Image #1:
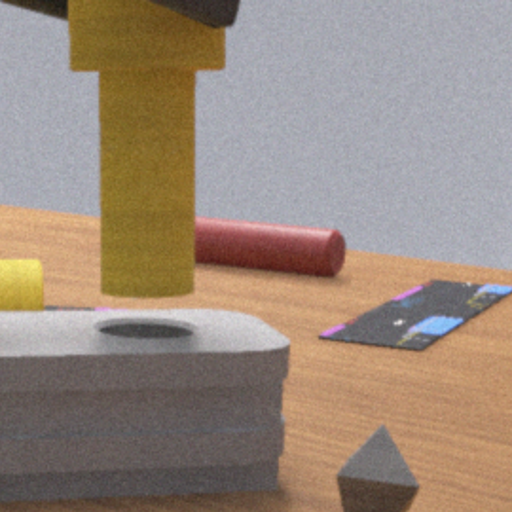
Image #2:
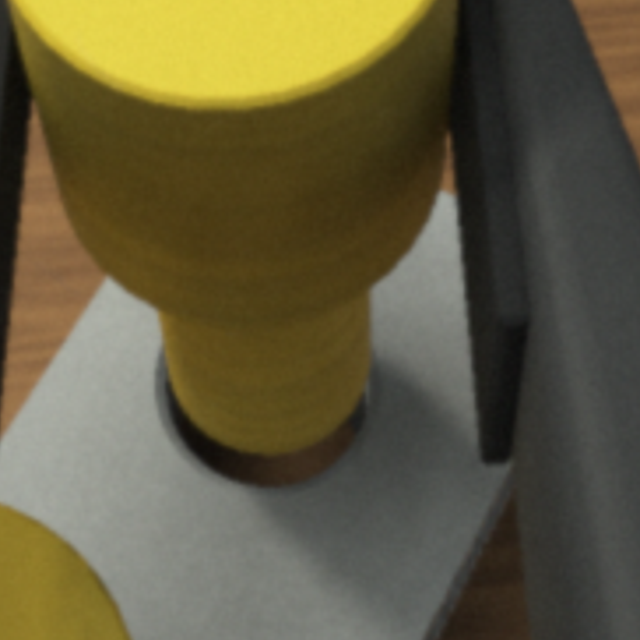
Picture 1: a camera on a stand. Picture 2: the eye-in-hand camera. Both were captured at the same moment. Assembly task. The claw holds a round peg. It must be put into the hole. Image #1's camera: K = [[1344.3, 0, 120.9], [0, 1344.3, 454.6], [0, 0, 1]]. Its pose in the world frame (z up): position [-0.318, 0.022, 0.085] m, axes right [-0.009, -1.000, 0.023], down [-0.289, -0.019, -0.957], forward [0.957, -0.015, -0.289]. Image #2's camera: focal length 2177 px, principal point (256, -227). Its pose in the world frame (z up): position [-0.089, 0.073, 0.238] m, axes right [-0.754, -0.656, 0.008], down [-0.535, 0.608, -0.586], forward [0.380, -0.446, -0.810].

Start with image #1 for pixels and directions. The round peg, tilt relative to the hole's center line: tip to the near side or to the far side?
Near side
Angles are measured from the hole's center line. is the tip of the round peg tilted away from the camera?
no
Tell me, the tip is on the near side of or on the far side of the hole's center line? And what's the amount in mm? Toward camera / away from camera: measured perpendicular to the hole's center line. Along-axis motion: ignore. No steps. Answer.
0.0 mm
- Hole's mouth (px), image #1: (146, 327)
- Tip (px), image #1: (147, 291)
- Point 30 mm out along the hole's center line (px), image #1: (150, 182)
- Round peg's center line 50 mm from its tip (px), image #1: (147, 40)
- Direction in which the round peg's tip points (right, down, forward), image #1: [0.01, 0.97, 0.25]
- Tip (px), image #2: (269, 352)
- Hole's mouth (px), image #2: (267, 381)
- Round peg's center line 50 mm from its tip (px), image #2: (246, 109)
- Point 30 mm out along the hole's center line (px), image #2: (271, 256)
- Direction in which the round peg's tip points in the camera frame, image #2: [0.04, 0.59, 0.81]
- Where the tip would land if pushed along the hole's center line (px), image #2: (268, 381)
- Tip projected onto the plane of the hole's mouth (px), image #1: (146, 327)
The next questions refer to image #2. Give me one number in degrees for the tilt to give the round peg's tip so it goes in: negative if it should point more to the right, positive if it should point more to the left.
+2.7°
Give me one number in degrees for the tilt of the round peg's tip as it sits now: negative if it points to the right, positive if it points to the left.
-2.7°
